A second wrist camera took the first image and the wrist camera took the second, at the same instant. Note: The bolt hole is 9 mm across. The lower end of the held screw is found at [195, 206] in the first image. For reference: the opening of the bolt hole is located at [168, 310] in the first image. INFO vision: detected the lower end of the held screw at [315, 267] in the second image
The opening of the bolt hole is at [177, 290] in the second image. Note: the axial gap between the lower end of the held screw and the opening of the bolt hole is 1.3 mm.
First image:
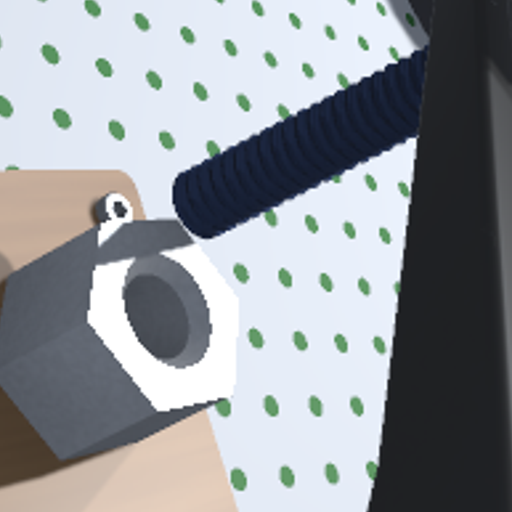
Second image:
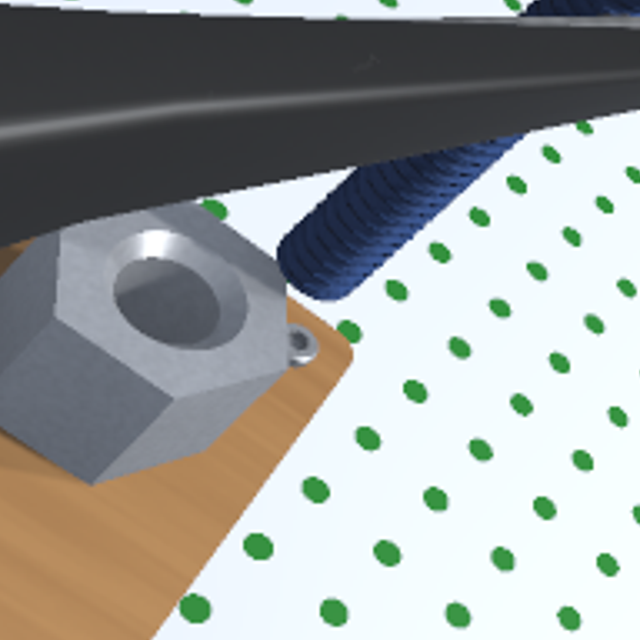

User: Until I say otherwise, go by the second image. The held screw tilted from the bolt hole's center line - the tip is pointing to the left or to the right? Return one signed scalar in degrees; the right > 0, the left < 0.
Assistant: -2
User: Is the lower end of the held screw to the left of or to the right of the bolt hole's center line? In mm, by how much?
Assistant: 6.9 mm right
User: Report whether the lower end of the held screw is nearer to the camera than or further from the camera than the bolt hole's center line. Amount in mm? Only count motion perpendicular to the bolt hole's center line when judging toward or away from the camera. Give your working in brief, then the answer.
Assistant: The second image: tip at [315, 267], bolt hole at [177, 290]
The first image: tip at [195, 206], bolt hole at [168, 310]
Let g be the gap along the axis, d the offset away from the second image's camera, and s the offset to the right in the second image
s ≈ 6.9 mm
In the second image it looks 8.3 mm out along the axis: 0.72 g + 0.7 d - 0.02 s = 8.3
In the first image it looks -8.3 mm across the axis (down is positive): -0.96 d + 0.28 s = -8.3
Solving: g = 1.4 mm, d = 10.7 mm
Final answer: 10.7 mm further
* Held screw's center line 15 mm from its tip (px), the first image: [307, 149]
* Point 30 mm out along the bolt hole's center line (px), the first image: [403, 185]
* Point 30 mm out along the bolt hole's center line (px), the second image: [383, 77]
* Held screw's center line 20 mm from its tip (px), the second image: [449, 143]
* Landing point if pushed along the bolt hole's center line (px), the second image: [307, 275]
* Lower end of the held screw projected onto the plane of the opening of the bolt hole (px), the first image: [186, 211]
